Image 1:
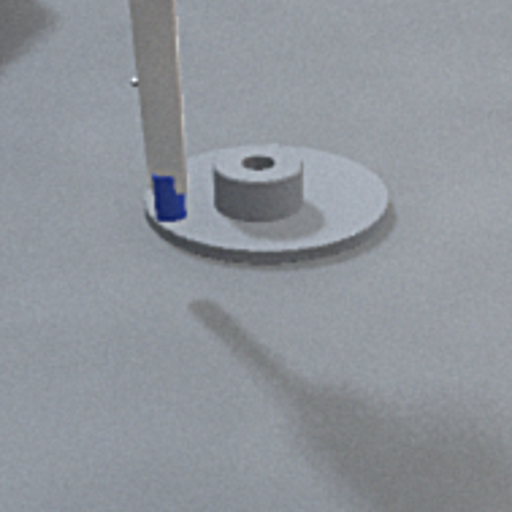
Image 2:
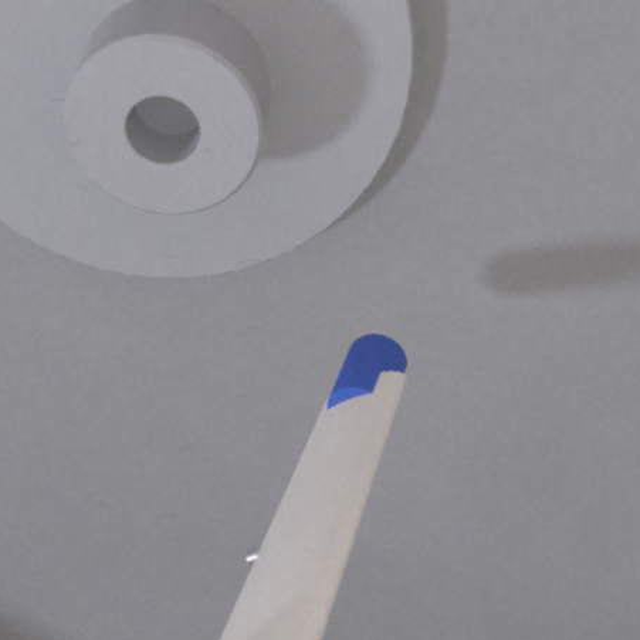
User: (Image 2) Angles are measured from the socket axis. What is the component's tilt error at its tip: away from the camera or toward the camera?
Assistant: The tip is off by 2° toward the camera.
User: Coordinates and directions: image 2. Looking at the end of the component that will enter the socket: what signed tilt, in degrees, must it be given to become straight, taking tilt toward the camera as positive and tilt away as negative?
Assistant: -2°
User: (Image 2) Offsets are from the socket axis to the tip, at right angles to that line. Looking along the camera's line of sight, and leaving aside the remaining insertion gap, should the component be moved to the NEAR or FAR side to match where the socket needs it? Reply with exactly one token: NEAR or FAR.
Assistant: NEAR
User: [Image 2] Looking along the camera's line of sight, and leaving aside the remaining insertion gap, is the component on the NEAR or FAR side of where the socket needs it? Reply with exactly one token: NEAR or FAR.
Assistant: FAR
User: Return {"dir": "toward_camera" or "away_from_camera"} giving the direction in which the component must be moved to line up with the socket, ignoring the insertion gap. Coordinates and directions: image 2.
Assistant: {"dir": "toward_camera"}
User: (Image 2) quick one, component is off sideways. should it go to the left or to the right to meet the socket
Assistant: to the left
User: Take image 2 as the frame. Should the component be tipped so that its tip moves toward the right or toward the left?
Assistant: Its tip should move toward the left.
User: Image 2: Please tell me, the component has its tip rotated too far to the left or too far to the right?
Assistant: Too far to the right.
